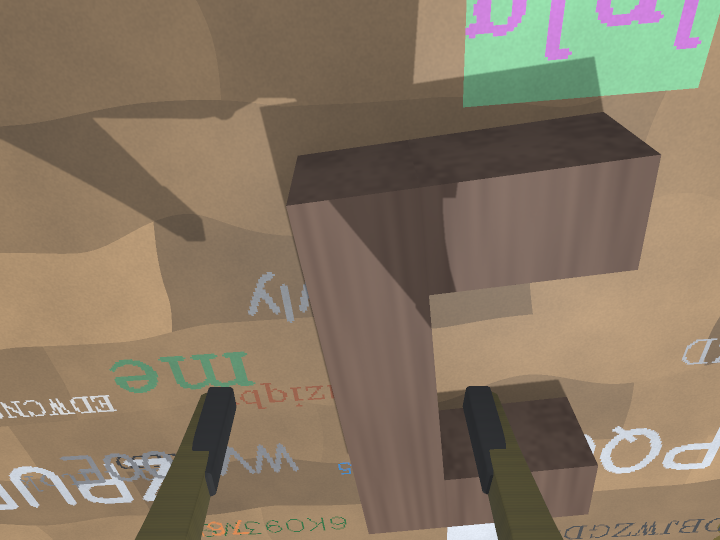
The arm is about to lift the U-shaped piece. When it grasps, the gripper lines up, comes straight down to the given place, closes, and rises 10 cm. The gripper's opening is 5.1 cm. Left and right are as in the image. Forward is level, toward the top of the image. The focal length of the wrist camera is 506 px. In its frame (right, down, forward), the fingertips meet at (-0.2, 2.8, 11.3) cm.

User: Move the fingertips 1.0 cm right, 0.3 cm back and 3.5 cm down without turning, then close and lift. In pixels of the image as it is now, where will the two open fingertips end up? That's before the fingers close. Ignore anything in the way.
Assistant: (294, 309) and (474, 309)

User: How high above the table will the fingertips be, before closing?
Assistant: 0.9 cm

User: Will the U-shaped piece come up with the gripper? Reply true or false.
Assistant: true

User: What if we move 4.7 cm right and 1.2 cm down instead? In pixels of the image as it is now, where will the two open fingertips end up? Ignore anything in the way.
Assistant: (438, 356) and (645, 355)

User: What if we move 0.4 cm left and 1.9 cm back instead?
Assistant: (231, 449) and (440, 448)

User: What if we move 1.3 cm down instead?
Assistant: (245, 355) and (454, 355)

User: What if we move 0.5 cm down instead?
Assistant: (239, 381) and (460, 380)

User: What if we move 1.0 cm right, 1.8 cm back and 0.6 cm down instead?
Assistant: (291, 426) and (492, 425)

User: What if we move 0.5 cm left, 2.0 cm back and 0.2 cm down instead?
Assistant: (227, 443) and (432, 442)
